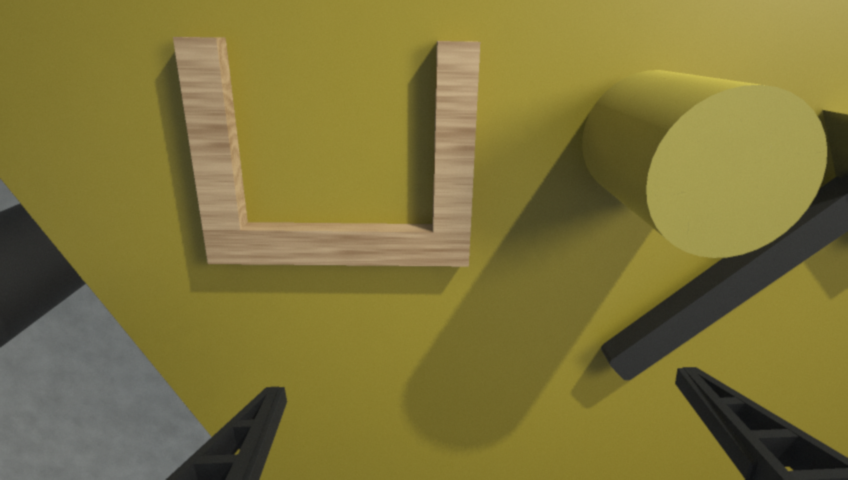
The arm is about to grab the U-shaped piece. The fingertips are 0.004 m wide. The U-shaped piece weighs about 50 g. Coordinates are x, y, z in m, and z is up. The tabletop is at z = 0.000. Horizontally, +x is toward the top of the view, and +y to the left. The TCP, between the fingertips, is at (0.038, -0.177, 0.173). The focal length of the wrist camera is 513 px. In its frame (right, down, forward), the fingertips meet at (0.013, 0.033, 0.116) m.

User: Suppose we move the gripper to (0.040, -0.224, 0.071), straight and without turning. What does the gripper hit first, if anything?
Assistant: The cylinder

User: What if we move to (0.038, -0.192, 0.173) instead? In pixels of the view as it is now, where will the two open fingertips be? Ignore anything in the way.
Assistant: (349, 393) and (738, 375)
